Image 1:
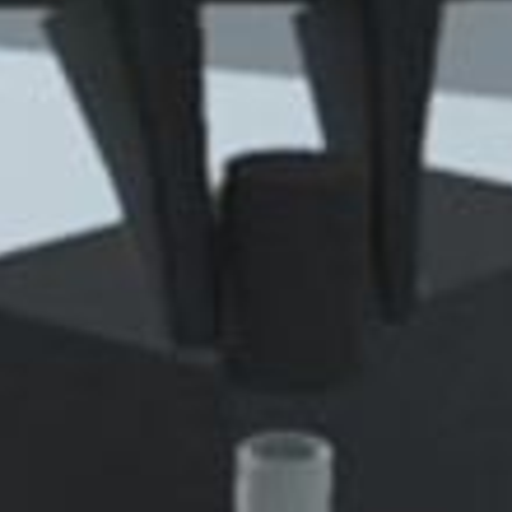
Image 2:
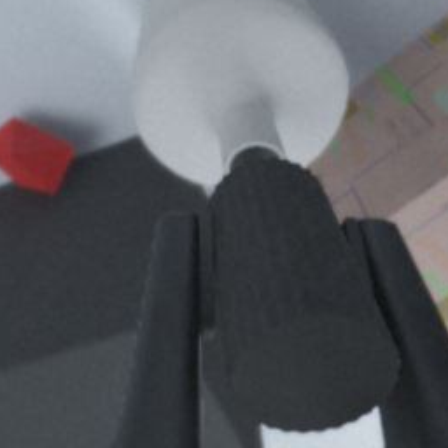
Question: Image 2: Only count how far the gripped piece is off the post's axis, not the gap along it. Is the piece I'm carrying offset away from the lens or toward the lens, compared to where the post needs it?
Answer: It's offset toward the lens.
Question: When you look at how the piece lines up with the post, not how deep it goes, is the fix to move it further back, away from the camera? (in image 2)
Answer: Yes
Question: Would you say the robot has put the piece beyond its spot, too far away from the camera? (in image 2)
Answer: No
